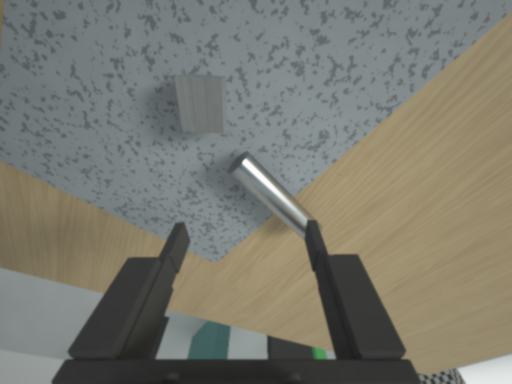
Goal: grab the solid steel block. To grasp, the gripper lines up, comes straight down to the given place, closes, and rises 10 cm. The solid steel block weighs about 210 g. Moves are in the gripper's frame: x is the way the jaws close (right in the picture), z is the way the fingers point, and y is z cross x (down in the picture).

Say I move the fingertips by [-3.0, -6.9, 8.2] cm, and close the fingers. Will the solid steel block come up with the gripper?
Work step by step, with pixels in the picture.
Open fingertips: [160, 90] and [254, 86]
Their height above the table: 0.6 cm
Way in: clear.
The fingers overlap it by 1.7 cm from their tips.
Width at the pads: 3.2 cm
Once gripped, the pads press on it head-on.
Weight: about 210 g
Center of mass: [204, 103], 1.1 cm horizontally from the middle of where it's gripped
The pads can hold that.
Answer: Yes
